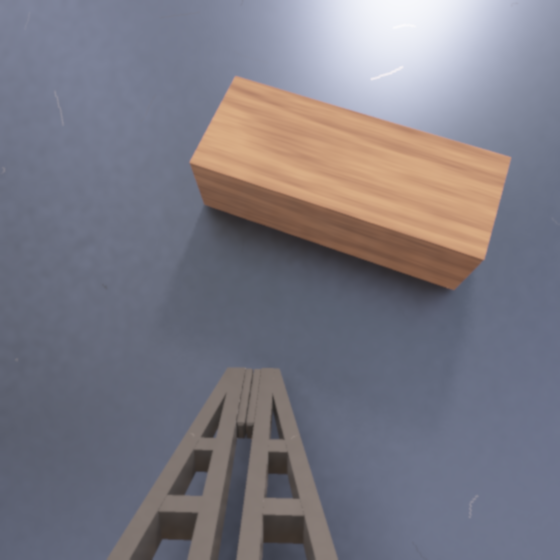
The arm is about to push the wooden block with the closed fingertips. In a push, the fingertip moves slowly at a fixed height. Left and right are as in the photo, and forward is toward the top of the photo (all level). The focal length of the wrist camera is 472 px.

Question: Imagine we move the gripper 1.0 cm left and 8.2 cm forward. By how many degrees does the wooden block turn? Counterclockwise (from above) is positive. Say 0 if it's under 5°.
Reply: -29

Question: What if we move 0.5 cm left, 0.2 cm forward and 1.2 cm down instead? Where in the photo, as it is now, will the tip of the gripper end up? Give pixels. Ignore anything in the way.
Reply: (238, 374)
